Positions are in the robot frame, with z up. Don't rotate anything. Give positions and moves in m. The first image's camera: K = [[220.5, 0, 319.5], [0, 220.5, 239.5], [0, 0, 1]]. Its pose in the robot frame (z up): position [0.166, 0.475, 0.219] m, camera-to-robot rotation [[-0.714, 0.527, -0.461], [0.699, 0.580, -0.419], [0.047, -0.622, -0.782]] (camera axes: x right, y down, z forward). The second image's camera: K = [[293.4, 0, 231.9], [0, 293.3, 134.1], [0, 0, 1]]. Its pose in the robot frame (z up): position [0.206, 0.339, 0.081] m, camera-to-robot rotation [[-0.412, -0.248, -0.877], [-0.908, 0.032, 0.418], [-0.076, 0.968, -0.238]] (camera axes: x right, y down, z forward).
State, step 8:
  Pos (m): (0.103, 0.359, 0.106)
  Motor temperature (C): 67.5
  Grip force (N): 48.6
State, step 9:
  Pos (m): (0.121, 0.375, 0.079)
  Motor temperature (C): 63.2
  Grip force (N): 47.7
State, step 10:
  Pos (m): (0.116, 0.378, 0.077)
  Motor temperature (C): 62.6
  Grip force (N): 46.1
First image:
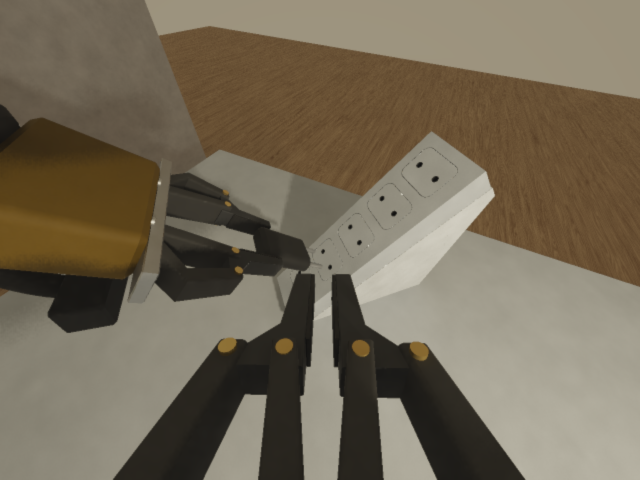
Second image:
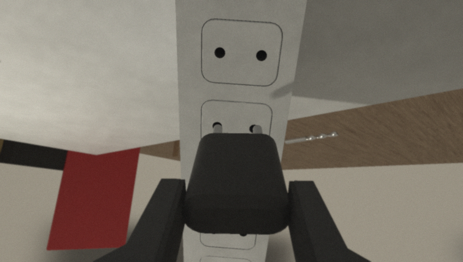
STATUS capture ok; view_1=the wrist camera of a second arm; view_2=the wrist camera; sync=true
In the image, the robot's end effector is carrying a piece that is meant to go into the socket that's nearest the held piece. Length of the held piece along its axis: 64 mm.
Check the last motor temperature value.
62.6 C

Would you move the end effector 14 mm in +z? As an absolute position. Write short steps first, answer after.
Now at (0.116, 0.378, 0.077)
Move by (0.000, 0.000, 0.014)
x: 0.116 + 0.000 = 0.116
y: 0.378 + 0.000 = 0.378
z: 0.077 + 0.014 = 0.091
Answer: (0.116, 0.378, 0.091)

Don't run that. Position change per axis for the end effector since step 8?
(0.013, 0.019, -0.029)
